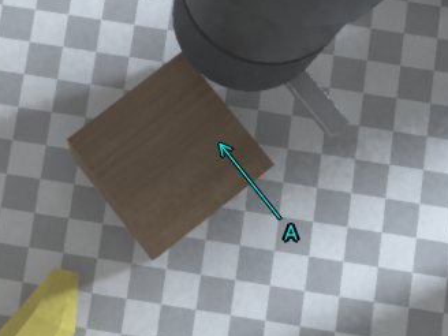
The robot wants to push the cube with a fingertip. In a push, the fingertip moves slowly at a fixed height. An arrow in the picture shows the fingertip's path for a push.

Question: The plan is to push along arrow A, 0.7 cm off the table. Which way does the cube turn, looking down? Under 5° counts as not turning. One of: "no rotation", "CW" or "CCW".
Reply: CCW

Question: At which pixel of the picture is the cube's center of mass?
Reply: (166, 161)

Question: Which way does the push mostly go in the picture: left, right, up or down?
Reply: up

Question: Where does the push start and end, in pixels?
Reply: From (279, 218) to (220, 144)
